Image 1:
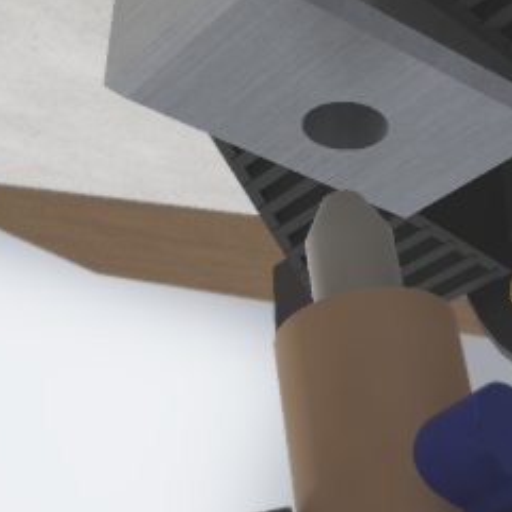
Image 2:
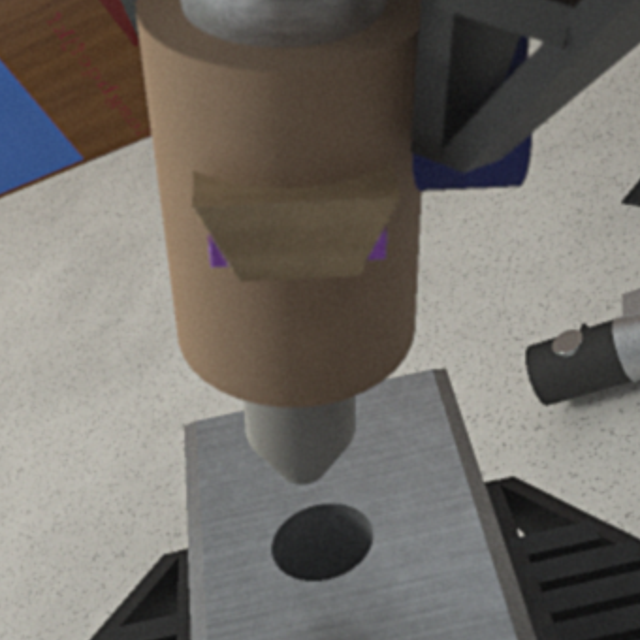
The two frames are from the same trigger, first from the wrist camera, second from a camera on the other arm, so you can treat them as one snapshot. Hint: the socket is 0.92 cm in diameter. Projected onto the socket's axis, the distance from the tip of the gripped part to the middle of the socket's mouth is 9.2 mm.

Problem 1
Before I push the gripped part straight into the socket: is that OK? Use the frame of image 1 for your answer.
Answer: No. Swing the gripped part's back end 9 degrees left and 4 degrees farther from the camera, pivoting on its leading end. Then push it straight in.
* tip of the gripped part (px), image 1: (342, 201)
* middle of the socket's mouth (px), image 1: (345, 126)
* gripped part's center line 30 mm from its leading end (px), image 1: (388, 469)
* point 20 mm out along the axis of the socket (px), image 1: (340, 295)
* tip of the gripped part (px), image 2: (302, 465)
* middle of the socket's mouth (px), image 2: (322, 541)
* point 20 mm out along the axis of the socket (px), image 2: (276, 367)
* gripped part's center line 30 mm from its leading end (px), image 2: (290, 162)
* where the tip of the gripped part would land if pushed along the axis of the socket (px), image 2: (321, 540)
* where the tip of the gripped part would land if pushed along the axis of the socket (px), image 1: (344, 126)
